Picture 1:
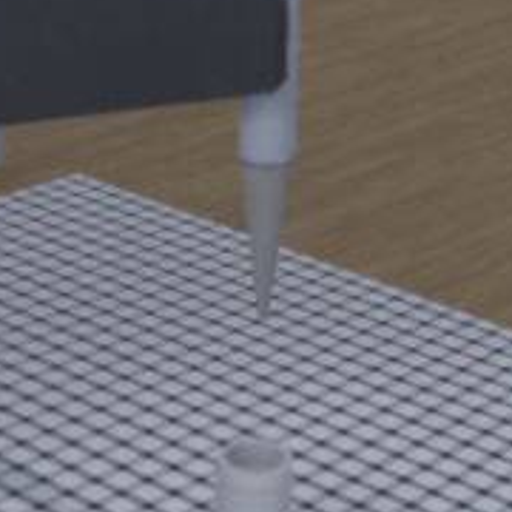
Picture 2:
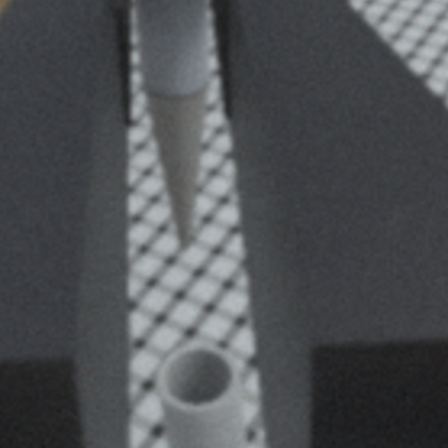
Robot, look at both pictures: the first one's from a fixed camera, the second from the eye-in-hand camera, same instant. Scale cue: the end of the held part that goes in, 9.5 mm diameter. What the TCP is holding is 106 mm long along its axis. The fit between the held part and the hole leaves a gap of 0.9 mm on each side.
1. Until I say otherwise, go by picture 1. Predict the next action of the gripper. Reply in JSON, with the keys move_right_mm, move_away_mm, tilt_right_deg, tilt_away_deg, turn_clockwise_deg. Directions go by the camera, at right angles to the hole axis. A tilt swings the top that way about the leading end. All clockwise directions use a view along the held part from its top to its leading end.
{"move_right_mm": 0.0, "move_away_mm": 0.9, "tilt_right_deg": 1, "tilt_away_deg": 3, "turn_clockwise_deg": 0}
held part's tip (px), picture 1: [262, 315]
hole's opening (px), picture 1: [255, 456]
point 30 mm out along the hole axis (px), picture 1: [263, 305]
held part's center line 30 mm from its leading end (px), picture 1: [266, 161]
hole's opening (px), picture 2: [198, 376]
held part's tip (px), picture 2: [185, 245]
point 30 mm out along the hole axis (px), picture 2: [178, 237]
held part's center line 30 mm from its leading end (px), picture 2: [175, 83]
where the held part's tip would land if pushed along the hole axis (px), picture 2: [203, 375]
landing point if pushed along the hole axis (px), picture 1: [255, 458]
